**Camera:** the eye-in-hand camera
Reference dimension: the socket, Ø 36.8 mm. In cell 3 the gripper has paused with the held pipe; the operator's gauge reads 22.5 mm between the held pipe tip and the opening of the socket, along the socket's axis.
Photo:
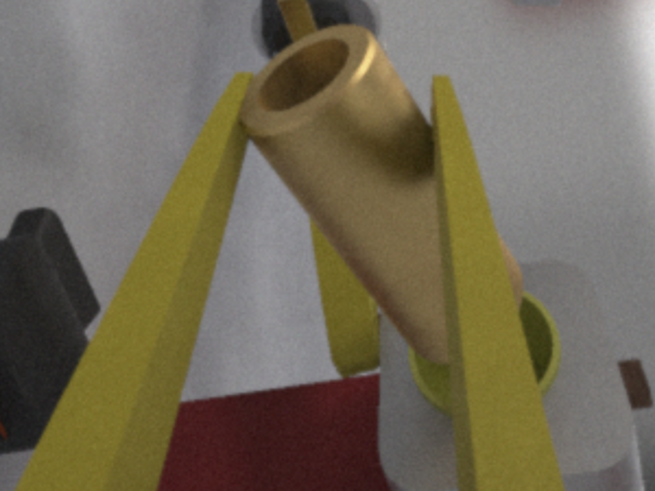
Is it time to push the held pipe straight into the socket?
No. Tilt the held pipe's rear end 15° right, pivoting on its leading end. Shift the held pipe 2.5 mm right and 4.1 mm to the far side. Then guide it straight in.

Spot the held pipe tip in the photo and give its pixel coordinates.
[460, 298]

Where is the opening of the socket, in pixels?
[482, 343]

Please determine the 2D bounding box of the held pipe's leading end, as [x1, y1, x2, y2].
[401, 242, 523, 363]

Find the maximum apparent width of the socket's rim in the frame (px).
139 px

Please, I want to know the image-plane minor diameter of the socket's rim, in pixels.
122 px

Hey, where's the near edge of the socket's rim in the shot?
[499, 408]

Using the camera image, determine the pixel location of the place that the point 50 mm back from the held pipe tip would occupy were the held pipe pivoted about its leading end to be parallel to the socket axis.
[417, 138]

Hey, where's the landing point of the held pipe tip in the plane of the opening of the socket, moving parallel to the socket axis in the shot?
[476, 359]

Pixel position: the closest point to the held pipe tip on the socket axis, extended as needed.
[466, 283]
